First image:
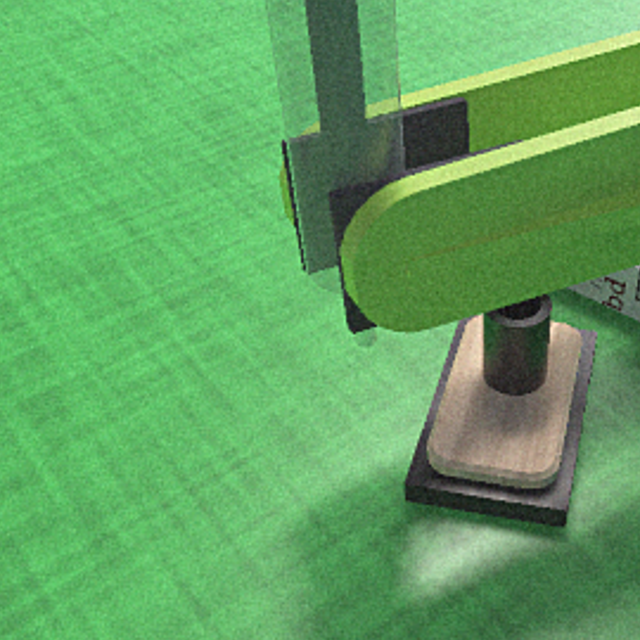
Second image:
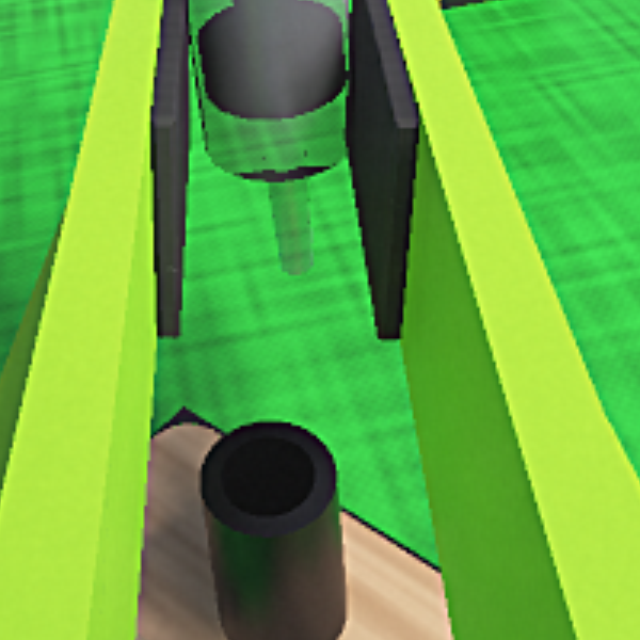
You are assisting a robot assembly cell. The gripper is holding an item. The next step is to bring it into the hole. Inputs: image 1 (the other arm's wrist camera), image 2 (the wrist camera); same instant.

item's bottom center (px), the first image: (365, 340)
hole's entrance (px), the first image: (517, 304)
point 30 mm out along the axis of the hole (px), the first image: (522, 160)
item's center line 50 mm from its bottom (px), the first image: (338, 73)
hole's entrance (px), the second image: (267, 475)
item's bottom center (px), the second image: (296, 263)
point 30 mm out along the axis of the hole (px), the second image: (236, 206)
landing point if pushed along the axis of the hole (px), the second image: (297, 265)
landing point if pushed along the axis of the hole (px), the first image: (365, 340)

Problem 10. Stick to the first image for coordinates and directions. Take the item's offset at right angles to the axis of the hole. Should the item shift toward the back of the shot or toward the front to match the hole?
Toward the back

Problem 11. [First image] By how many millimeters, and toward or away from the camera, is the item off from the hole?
9 mm toward the camera.

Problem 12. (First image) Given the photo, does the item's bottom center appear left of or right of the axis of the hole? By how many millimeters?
left, 27 mm

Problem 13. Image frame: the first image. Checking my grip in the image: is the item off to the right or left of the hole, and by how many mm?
Left, 27 mm
